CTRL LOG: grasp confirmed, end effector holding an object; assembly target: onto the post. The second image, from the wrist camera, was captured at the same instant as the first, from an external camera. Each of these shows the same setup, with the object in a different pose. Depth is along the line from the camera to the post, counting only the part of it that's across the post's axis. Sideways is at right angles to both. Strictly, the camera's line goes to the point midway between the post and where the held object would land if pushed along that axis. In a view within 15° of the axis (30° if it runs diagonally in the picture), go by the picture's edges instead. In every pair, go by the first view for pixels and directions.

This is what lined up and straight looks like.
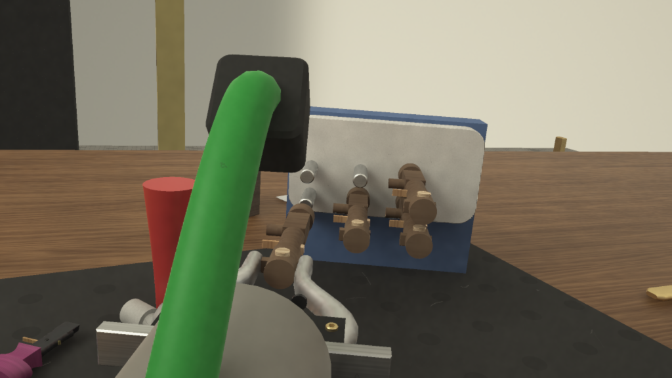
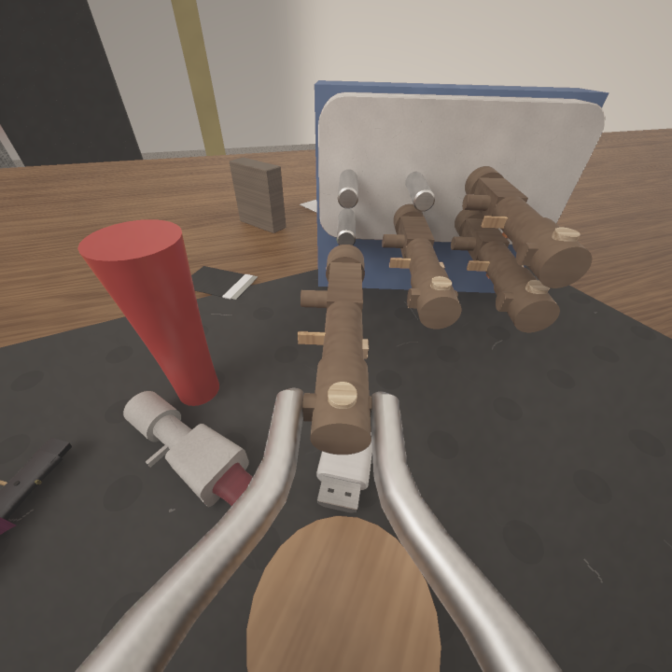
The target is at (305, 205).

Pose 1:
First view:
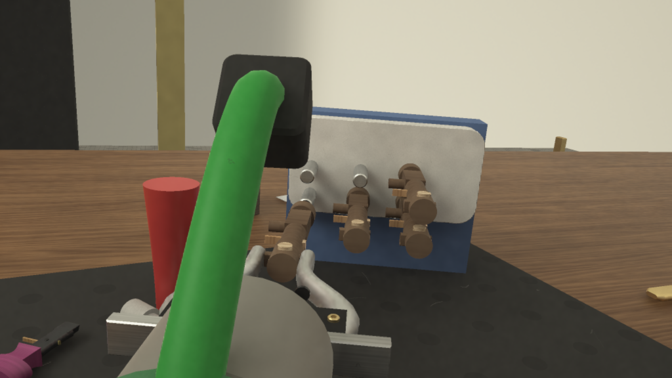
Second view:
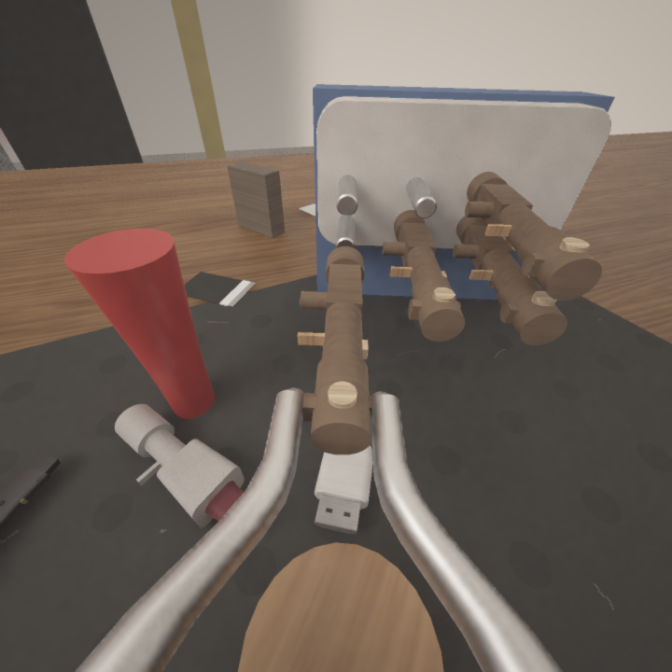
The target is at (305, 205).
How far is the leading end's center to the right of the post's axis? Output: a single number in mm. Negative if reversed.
0
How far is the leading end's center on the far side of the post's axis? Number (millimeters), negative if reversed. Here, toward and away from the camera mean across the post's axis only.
0
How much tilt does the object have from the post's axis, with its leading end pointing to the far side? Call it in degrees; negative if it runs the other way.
0
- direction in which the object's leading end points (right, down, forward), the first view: [0.05, -0.25, 0.97]
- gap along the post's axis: 14 mm

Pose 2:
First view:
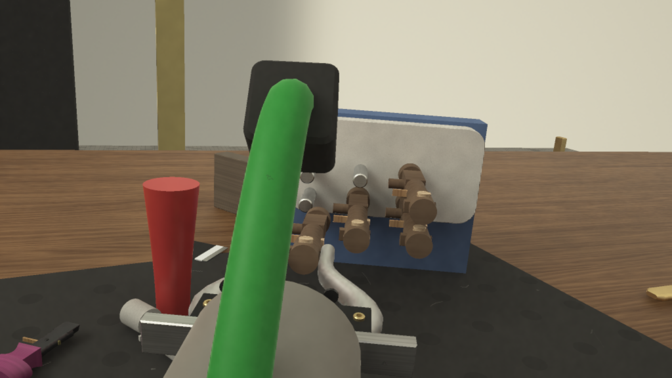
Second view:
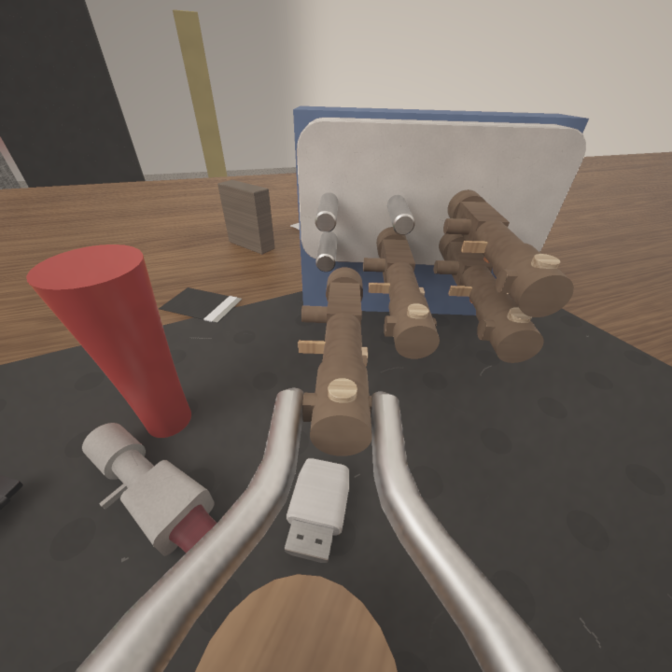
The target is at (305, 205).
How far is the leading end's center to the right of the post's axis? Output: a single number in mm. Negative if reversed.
10
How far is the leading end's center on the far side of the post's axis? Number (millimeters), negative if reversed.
3
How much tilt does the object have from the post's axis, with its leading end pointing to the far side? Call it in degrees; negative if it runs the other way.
5
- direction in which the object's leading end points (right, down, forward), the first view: [0.05, -0.17, 0.98]
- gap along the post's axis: 9 mm

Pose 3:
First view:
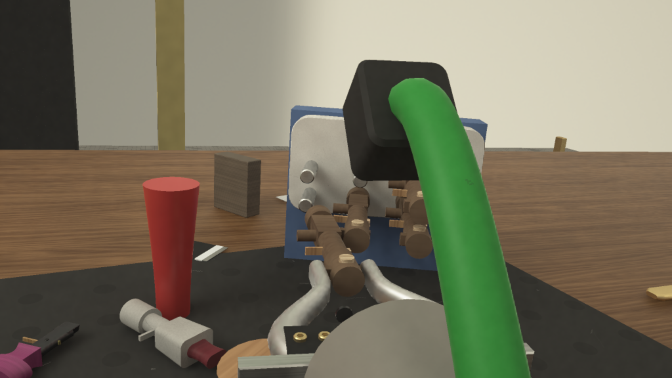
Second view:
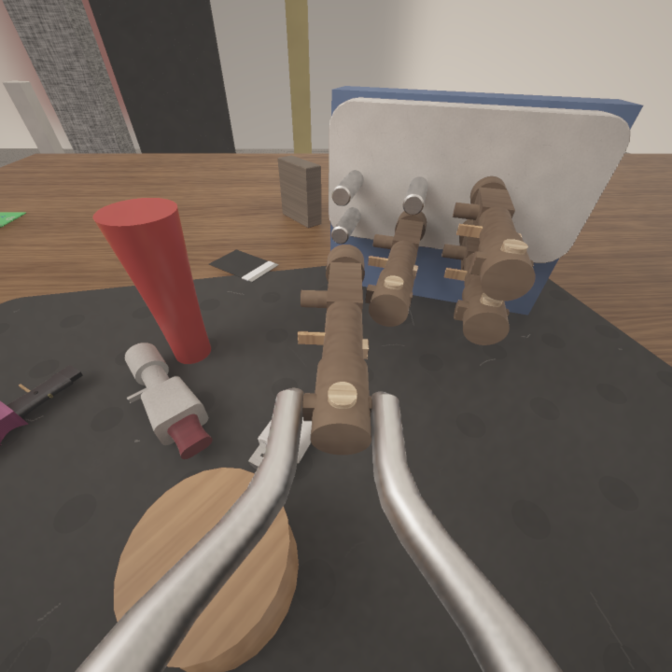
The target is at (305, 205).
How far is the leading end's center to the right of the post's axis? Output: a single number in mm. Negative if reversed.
10
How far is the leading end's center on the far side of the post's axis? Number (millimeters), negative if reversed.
-5
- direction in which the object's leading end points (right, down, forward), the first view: [-0.19, -0.28, 0.94]
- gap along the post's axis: 28 mm

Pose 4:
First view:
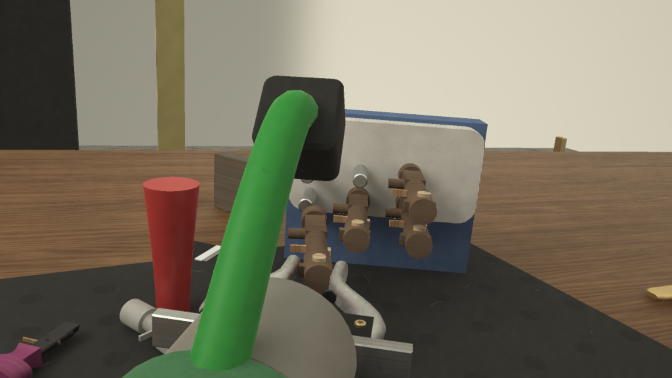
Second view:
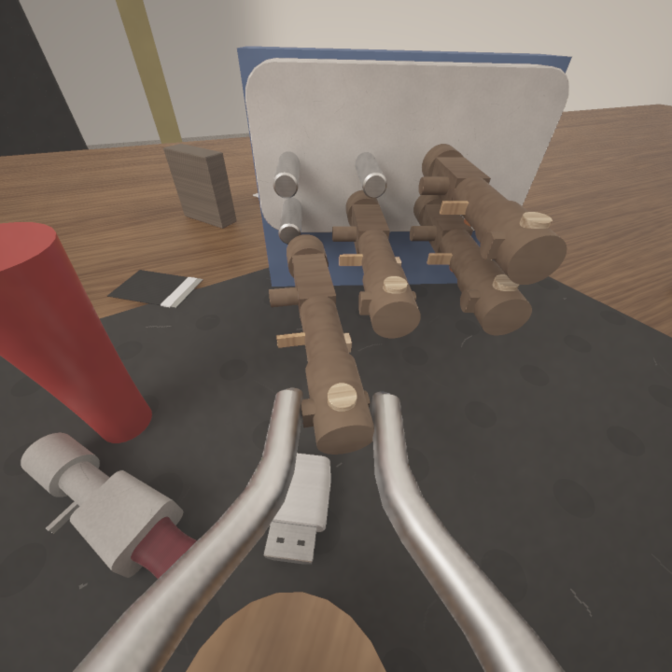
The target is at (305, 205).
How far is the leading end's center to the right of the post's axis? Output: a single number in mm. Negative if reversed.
7
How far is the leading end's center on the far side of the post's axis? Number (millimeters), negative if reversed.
4
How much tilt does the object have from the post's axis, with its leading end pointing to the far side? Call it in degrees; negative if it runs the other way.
0
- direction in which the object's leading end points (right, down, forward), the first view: [-0.07, -0.30, 0.95]
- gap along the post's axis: 4 mm
